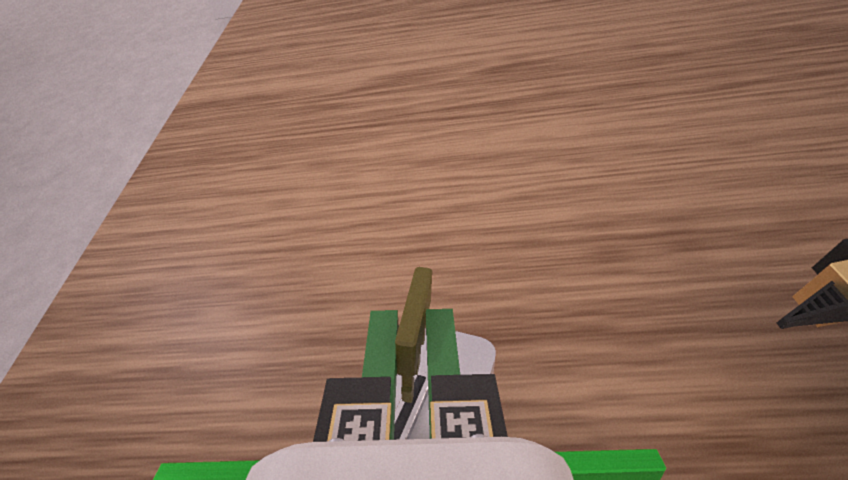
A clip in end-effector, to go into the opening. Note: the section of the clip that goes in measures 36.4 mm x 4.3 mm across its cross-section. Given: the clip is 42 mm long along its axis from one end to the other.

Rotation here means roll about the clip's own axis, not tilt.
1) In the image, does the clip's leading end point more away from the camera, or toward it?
away
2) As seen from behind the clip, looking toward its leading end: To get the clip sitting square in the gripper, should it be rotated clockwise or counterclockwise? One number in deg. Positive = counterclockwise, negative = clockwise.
10.7
